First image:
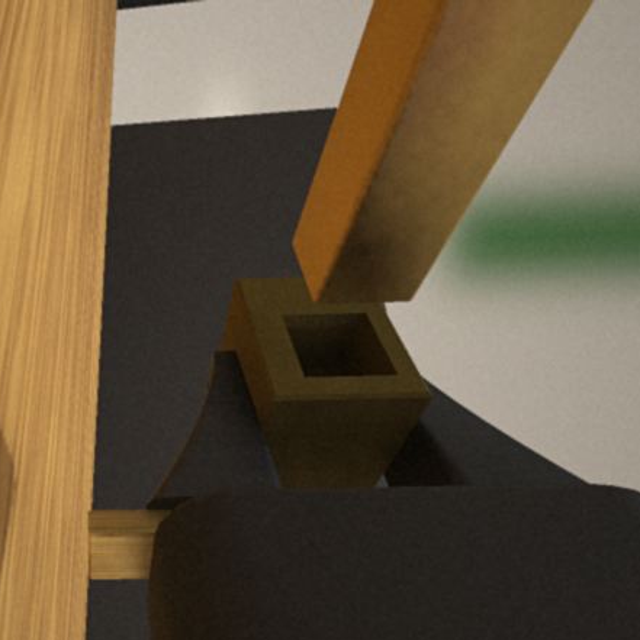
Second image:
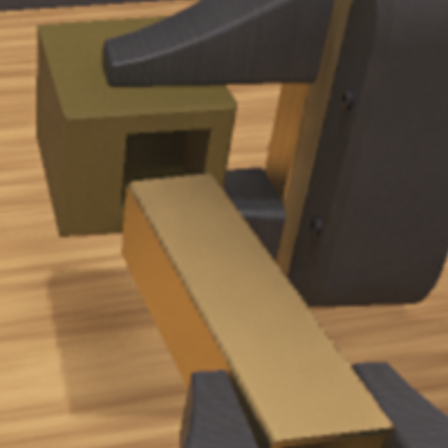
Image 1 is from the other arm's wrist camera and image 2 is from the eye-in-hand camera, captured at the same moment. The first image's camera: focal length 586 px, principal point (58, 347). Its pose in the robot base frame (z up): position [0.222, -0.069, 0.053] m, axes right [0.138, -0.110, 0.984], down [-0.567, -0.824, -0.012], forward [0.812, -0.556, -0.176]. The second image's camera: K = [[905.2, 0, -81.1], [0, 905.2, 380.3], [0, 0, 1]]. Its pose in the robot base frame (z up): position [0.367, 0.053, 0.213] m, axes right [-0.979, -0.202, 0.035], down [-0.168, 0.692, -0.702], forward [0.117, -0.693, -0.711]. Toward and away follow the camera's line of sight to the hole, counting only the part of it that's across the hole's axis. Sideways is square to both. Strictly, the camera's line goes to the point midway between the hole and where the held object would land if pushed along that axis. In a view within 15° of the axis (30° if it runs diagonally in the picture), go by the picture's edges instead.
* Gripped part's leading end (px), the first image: (349, 268)
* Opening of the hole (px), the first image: (336, 343)
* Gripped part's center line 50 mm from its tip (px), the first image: (463, 21)
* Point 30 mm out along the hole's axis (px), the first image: (381, 237)
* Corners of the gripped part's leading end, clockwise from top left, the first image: (290, 239), (381, 236), (415, 301), (314, 304)
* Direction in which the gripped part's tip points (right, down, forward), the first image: [0.05, 0.62, 0.78]
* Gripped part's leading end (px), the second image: (166, 216)
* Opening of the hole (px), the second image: (164, 169)
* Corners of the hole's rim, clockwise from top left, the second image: (126, 133), (211, 128), (200, 202), (119, 207)
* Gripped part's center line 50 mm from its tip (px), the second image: (245, 349)
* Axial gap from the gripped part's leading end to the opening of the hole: 19.5 mm
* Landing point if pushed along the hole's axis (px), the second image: (149, 176)
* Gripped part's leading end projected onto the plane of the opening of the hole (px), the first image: (324, 333)
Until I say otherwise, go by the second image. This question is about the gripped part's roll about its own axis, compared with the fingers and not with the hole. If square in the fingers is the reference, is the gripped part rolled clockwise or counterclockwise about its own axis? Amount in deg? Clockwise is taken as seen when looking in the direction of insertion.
0°
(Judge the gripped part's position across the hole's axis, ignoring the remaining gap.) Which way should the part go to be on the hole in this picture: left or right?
right
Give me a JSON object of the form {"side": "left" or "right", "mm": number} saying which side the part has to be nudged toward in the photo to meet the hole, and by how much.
{"side": "right", "mm": 3.8}
